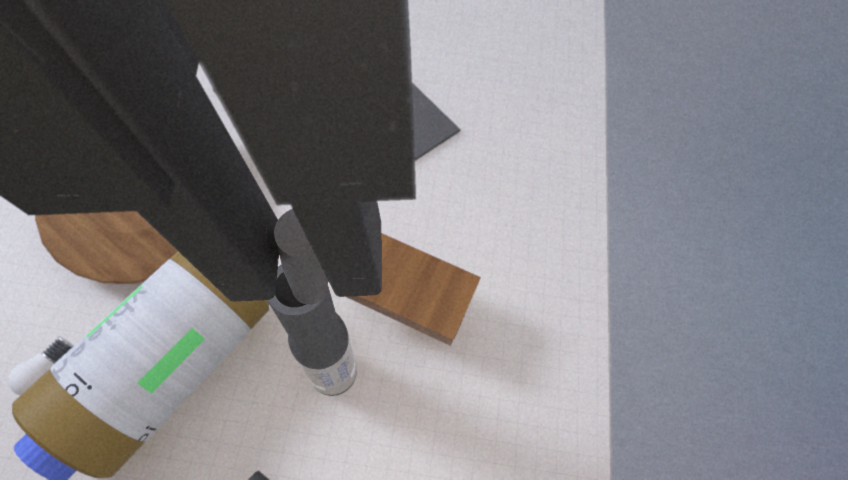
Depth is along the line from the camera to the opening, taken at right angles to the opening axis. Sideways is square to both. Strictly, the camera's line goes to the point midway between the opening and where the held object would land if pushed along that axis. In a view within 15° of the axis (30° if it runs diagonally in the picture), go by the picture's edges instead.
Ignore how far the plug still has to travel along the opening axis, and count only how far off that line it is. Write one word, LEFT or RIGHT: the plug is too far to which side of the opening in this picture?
RIGHT
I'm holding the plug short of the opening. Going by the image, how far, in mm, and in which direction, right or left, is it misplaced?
3.9 mm, right
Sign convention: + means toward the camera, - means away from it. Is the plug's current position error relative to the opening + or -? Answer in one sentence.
The error is +.
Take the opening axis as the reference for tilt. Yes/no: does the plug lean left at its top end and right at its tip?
no
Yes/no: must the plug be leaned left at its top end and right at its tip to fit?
yes
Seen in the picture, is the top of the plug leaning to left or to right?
right
